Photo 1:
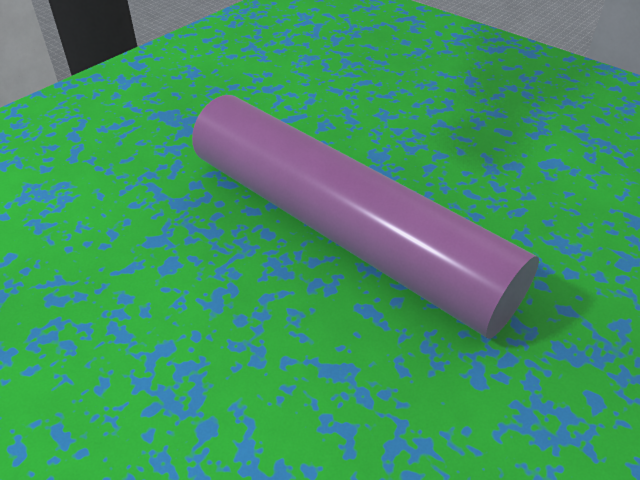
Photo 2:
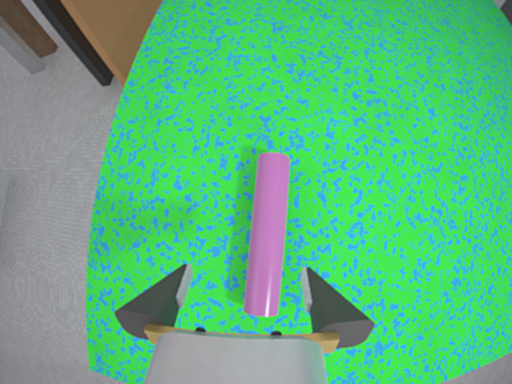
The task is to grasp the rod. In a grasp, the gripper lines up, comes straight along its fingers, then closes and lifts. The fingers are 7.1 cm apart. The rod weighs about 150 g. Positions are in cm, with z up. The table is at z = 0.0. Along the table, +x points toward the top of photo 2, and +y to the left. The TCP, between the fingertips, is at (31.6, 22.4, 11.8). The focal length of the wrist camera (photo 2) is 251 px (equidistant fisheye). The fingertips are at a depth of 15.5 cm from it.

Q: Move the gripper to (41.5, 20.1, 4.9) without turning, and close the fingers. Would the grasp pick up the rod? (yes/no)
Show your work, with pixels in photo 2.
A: Open fingertips: (238, 161) and (310, 162)
Their height above the table: 4.9 cm
Way in: clear.
Between the pads: nothing. They close 1.4 cm short of it.
Answer: no
